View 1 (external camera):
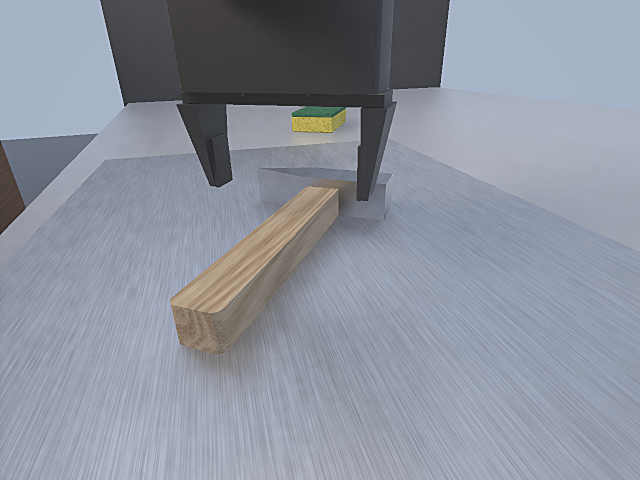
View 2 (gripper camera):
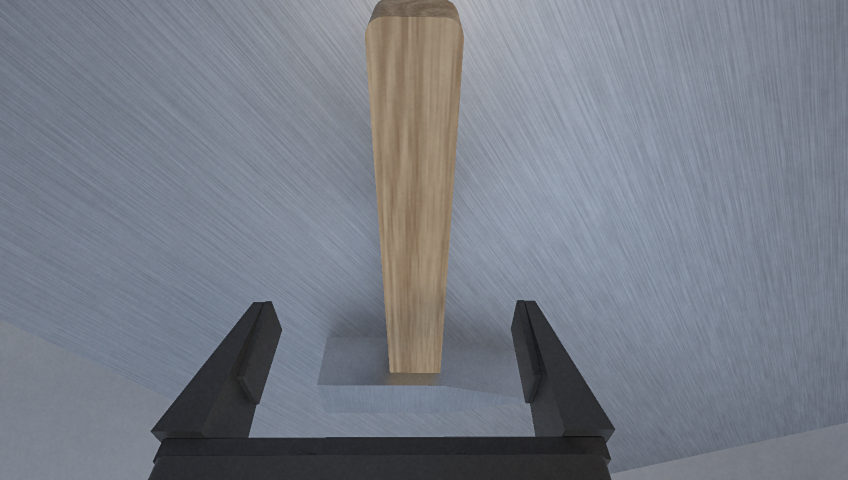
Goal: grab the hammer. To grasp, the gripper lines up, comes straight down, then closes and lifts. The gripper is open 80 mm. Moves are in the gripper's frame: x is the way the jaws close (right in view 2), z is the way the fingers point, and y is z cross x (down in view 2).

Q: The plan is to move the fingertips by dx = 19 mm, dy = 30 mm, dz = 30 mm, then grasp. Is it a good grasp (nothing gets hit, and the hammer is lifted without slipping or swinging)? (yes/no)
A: no

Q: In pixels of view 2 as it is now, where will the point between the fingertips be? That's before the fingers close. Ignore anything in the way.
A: (444, 302)
